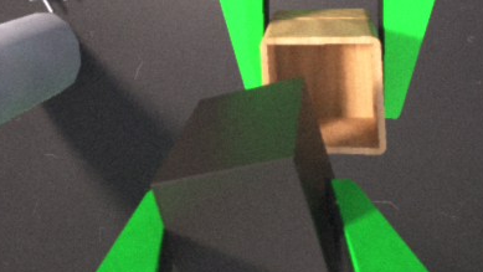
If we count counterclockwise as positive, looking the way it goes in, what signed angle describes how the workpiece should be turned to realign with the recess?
-13°

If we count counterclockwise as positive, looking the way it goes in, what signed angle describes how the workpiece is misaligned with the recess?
13°

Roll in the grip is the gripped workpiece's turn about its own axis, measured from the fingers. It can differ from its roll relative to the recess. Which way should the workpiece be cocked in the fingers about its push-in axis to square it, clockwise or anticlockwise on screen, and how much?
clockwise, 14°

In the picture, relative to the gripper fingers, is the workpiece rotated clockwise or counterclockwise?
It's rotated counterclockwise.

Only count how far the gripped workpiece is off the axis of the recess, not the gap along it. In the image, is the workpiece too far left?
Yes

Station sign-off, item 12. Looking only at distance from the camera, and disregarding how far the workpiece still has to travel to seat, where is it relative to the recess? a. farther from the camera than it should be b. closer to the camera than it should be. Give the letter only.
a

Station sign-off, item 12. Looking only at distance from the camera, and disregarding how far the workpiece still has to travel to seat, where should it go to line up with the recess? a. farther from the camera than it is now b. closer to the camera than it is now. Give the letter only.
b
